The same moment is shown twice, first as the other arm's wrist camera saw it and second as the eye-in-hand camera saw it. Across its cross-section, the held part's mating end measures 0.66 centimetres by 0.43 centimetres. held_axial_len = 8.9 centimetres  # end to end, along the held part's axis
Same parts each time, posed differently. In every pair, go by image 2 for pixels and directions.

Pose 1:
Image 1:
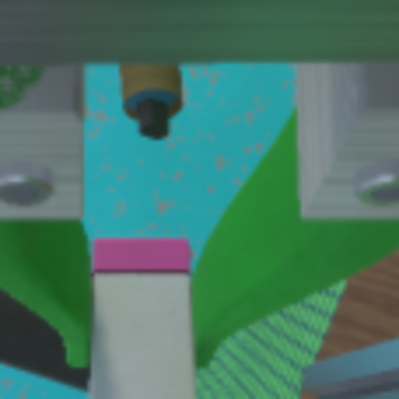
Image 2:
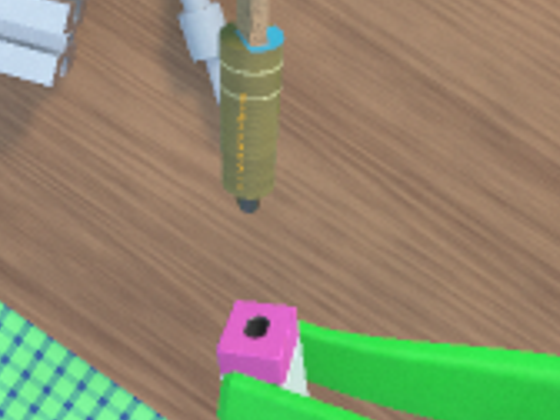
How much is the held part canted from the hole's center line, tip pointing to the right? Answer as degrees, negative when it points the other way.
-8

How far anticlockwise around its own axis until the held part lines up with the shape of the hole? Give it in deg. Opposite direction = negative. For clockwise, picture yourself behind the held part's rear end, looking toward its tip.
-32

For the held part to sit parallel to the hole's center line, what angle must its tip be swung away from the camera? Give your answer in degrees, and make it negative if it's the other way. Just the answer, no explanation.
-6

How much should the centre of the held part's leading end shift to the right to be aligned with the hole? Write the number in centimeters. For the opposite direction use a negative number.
-0.20

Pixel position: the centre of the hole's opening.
(256, 327)

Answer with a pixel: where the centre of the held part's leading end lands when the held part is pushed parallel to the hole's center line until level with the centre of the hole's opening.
(264, 317)

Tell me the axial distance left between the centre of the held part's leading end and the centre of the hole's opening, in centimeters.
2.92 cm

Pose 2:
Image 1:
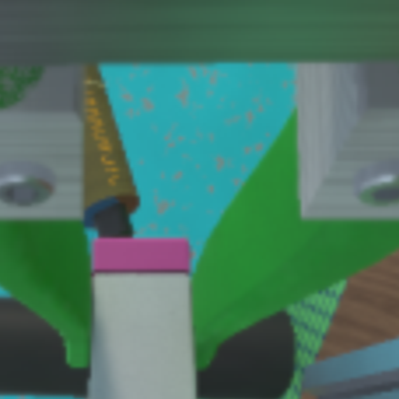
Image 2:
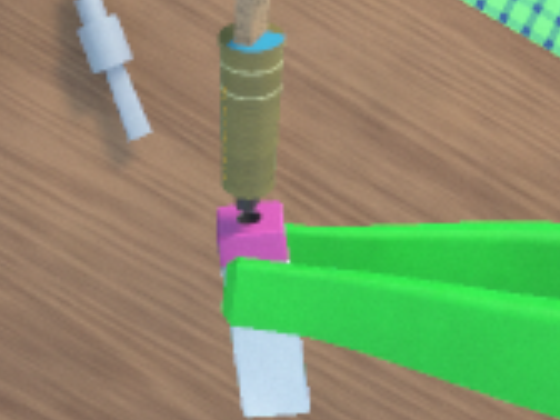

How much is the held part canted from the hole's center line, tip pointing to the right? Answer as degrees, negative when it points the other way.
-8

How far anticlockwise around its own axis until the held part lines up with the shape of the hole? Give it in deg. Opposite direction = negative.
25

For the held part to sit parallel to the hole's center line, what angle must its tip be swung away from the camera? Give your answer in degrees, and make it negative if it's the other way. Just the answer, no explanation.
-17

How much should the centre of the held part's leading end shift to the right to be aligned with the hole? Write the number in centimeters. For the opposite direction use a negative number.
-0.01

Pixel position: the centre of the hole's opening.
(249, 217)

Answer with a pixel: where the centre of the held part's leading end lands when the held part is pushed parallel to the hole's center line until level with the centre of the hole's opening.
(250, 224)

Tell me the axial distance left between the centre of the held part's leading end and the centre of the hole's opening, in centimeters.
0.46 cm

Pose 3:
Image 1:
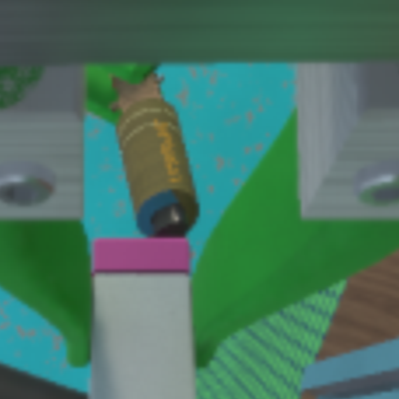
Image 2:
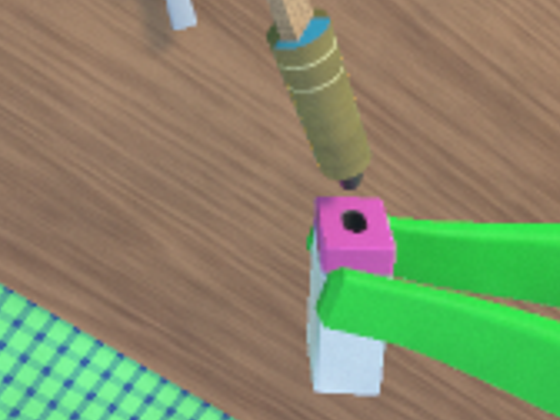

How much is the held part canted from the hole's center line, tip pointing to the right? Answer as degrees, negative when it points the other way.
18

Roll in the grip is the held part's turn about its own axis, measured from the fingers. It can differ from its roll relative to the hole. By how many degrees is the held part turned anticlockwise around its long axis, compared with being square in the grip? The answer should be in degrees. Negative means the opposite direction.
-27

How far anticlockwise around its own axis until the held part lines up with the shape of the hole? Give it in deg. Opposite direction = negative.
27

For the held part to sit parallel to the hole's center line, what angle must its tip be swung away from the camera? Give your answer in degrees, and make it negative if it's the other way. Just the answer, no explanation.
-9

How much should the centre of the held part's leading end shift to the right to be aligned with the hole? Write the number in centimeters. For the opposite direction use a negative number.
0.11

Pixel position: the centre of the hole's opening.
(354, 221)

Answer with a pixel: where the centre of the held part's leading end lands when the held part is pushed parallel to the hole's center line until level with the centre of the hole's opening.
(350, 202)

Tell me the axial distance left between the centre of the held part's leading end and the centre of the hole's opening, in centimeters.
0.60 cm

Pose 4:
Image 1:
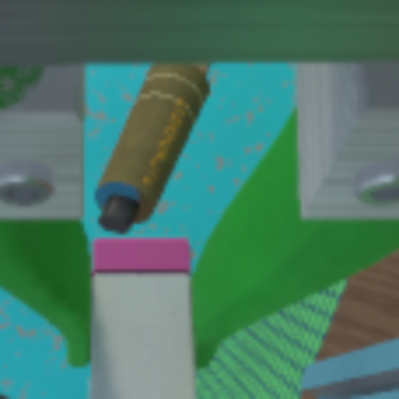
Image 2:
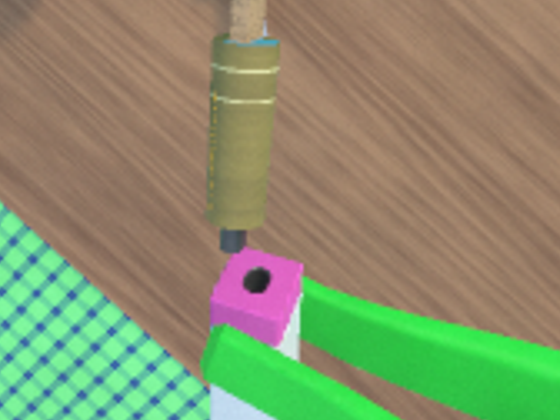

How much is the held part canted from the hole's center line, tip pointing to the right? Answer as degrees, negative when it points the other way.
-3

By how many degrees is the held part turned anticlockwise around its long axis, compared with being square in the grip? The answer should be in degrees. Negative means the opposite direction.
-22

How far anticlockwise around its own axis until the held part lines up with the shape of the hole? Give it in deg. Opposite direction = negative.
2

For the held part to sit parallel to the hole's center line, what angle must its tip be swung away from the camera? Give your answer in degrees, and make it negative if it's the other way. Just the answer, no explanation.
19

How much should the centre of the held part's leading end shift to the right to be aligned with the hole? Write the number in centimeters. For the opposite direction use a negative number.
0.48

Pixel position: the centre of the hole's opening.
(257, 280)

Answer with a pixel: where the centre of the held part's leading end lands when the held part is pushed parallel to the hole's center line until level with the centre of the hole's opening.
(232, 289)

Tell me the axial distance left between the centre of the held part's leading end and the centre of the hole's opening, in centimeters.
1.06 cm
